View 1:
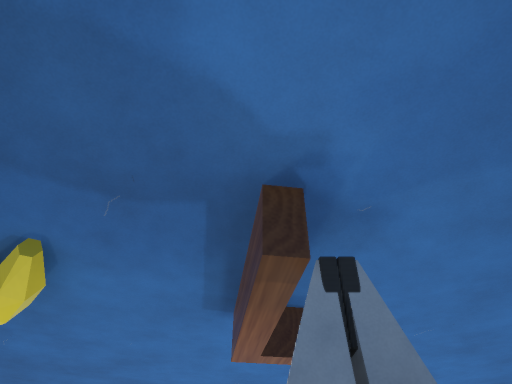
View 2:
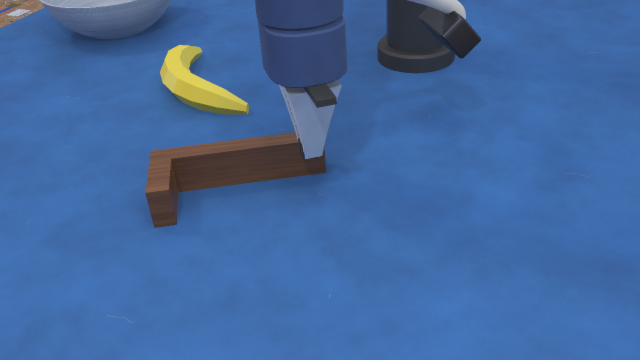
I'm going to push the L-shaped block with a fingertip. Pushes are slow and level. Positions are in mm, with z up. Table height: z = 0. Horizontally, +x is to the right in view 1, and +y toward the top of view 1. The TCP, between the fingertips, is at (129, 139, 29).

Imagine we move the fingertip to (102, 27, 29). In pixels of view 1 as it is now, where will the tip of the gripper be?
(263, 348)

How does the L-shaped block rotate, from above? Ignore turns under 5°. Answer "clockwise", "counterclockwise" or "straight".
straight
